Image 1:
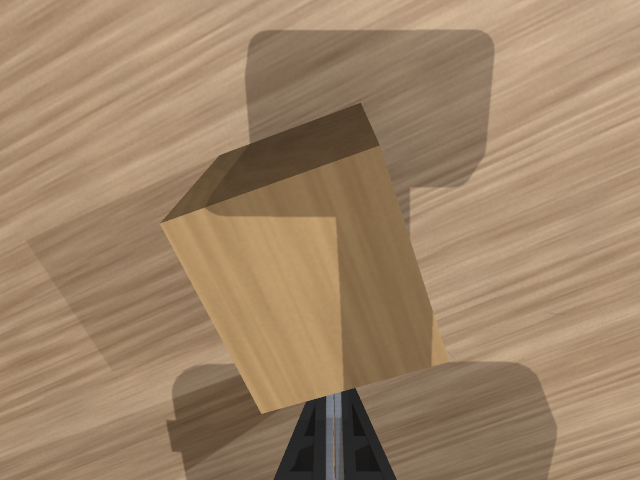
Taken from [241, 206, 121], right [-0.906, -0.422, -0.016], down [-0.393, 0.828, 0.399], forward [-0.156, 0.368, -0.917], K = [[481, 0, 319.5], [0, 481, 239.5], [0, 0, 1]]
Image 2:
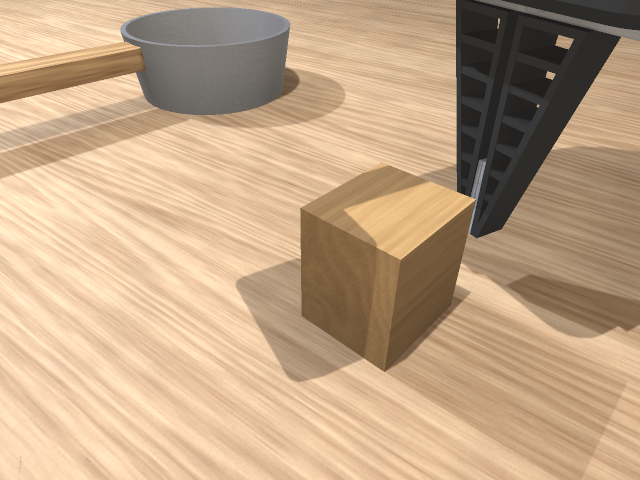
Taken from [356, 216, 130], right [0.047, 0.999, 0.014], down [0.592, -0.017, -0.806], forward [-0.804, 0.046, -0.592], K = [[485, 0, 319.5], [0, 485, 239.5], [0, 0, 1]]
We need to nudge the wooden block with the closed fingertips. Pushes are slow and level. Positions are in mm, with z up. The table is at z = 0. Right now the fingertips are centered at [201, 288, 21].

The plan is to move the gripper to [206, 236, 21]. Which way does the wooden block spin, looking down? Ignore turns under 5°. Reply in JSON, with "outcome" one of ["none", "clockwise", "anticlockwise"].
{"outcome": "anticlockwise"}
